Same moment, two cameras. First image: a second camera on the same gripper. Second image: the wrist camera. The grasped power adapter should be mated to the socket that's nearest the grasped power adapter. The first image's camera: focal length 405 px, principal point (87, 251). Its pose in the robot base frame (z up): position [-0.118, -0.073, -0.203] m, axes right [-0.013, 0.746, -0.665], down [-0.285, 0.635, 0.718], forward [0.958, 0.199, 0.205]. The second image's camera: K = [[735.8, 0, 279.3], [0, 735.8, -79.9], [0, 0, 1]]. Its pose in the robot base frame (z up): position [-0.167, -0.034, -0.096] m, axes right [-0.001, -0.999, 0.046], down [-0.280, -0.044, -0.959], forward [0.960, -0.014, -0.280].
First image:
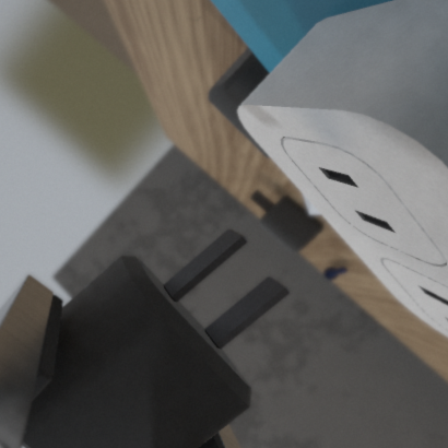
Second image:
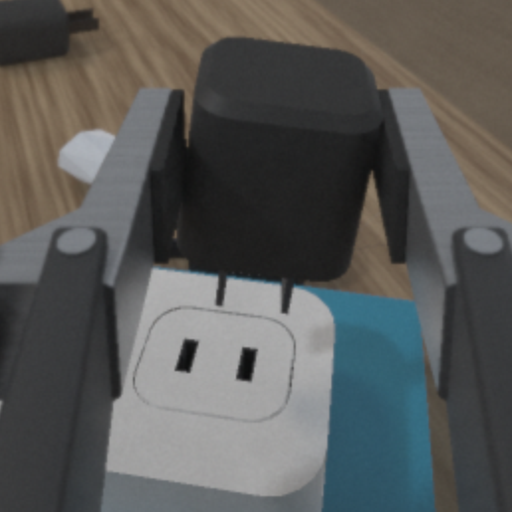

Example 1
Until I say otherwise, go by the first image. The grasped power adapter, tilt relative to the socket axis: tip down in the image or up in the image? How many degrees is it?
Down, 3.4 degrees
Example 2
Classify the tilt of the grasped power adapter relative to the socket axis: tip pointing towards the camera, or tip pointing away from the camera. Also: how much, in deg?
Away, 5.2 degrees
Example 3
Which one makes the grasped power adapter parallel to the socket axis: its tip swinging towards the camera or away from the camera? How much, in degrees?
Towards, 5.2 degrees
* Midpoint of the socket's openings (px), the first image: (356, 199)
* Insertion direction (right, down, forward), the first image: [0.67, -0.72, -0.20]
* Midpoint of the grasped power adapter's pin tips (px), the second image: (252, 298)
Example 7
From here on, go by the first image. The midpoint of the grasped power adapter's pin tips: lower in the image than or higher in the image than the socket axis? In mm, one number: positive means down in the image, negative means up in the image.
-4
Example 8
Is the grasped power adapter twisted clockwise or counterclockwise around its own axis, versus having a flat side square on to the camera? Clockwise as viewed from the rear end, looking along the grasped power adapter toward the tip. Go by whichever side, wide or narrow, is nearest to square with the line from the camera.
Clockwise
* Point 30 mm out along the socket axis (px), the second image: (220, 239)
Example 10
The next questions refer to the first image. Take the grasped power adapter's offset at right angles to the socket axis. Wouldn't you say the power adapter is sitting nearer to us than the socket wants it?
Yes
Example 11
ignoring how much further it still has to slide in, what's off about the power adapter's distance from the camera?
it's too close
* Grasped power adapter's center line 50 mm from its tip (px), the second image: (289, 78)
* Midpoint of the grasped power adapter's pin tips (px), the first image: (260, 259)
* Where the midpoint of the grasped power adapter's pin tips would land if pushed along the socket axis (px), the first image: (346, 176)
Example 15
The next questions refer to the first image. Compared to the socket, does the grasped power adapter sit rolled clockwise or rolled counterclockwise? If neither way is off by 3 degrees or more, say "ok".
Counterclockwise
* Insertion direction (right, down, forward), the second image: [-0.05, 0.96, 0.28]
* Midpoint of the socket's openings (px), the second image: (216, 359)
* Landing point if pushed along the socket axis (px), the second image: (248, 376)
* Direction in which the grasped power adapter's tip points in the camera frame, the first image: [0.73, -0.67, -0.14]
